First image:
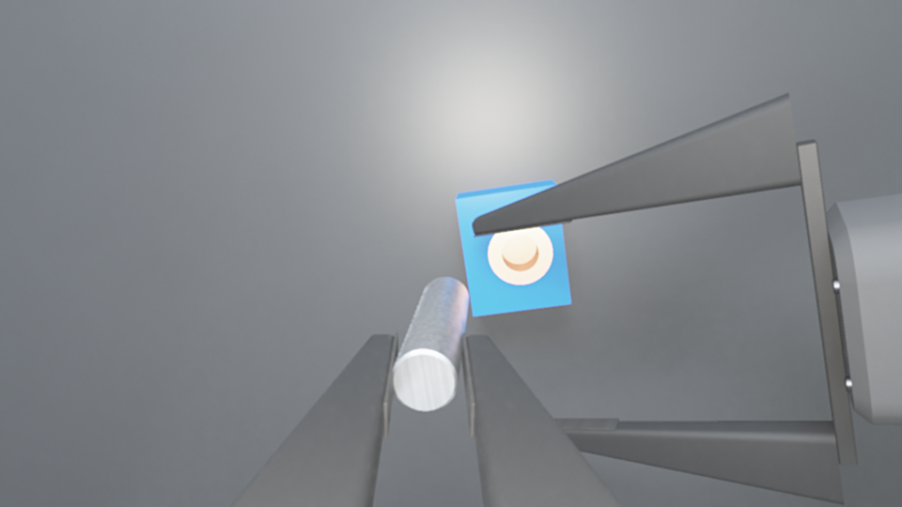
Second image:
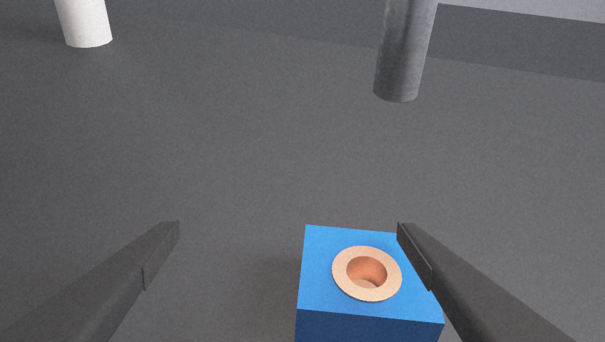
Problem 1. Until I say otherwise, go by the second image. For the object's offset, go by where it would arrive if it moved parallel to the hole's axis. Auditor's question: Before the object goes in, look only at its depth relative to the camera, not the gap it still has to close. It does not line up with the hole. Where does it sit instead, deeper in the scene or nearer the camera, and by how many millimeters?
Deeper in the scene, 29 mm
